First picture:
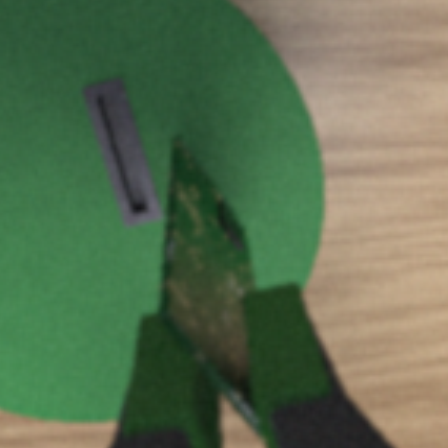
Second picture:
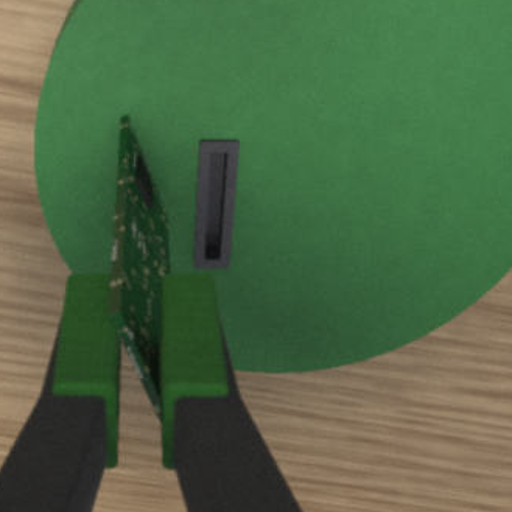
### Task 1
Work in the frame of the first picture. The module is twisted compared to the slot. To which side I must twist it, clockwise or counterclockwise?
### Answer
Clockwise

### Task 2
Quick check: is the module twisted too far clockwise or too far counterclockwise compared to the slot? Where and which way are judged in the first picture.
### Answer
counterclockwise

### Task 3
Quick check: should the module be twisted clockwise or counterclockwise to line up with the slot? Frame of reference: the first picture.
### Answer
clockwise

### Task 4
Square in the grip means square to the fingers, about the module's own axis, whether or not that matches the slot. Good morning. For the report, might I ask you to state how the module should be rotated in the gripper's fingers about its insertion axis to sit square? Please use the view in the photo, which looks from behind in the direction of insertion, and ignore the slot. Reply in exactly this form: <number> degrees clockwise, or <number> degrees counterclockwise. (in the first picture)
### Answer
20 degrees clockwise

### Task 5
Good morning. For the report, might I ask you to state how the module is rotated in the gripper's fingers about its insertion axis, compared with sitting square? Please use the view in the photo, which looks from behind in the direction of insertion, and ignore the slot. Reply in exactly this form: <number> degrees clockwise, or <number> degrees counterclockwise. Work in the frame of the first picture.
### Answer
20 degrees counterclockwise

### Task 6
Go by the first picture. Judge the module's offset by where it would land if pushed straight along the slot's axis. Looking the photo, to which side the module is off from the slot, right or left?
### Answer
Right

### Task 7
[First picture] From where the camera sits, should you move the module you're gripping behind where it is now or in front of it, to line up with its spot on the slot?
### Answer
In front

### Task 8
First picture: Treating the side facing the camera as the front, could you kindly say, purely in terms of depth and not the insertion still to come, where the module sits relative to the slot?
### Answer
Behind it
